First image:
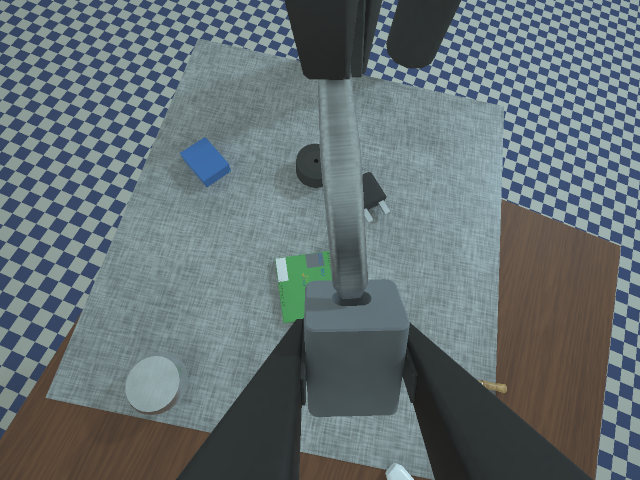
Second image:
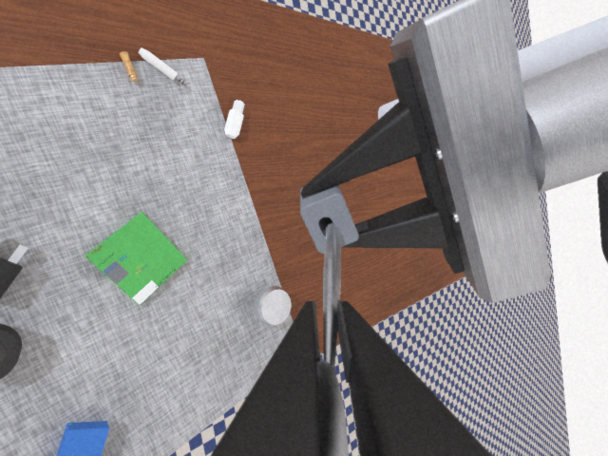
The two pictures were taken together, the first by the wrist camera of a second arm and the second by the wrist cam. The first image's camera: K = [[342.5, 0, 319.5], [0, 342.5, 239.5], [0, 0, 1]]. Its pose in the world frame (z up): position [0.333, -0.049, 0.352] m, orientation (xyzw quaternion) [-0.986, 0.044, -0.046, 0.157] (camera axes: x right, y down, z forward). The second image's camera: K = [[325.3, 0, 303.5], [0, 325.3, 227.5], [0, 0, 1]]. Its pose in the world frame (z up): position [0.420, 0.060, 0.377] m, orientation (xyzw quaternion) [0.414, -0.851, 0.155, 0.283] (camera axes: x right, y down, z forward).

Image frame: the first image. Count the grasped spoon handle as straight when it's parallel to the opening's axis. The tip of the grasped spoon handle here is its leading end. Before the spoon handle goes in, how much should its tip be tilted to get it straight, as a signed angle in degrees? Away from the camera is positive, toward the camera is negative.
+8°
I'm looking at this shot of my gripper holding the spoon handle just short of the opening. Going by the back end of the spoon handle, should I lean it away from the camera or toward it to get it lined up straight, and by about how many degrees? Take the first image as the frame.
Toward the camera, 8°
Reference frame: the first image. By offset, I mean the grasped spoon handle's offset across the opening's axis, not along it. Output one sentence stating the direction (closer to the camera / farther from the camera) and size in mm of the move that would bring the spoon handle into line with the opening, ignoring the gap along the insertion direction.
Move it 3 mm farther from the camera.
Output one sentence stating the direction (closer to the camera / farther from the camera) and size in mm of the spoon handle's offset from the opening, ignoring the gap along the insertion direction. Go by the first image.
The spoon handle is 3 mm closer to the camera.
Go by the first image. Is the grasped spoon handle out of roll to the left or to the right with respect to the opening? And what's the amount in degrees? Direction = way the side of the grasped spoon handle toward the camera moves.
right, 1 deg
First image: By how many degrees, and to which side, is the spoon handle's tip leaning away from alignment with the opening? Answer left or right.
6 degrees, right
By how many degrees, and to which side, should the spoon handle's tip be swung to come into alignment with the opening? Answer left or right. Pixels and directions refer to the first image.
6 degrees, left
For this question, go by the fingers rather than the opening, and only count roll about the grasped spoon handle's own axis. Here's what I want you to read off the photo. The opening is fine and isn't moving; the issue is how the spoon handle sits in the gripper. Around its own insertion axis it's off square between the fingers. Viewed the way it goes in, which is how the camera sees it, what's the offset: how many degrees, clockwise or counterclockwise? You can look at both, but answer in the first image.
25 degrees counterclockwise
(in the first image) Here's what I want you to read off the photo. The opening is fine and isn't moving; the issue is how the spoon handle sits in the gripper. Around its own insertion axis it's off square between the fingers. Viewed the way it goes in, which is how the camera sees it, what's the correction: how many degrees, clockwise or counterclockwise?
25 degrees clockwise
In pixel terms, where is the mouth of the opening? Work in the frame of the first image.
x=351, y=298
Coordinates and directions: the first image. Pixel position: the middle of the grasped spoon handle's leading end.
x=351, y=295
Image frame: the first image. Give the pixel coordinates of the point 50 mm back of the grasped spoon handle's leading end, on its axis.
x=337, y=115
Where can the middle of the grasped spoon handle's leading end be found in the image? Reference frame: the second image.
x=333, y=228
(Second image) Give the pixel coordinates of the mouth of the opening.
x=327, y=227
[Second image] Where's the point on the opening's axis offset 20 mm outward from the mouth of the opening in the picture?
x=330, y=243
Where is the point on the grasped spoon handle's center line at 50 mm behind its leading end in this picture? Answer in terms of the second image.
x=331, y=294
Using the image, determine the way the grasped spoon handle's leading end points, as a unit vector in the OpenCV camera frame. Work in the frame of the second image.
[0.10, -0.52, 0.85]
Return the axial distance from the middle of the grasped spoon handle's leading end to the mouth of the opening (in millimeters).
3 mm
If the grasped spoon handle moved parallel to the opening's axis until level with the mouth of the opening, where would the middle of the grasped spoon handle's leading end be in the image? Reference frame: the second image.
x=333, y=225
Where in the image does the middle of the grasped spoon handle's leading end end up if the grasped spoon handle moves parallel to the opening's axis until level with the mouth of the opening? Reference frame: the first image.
x=351, y=304
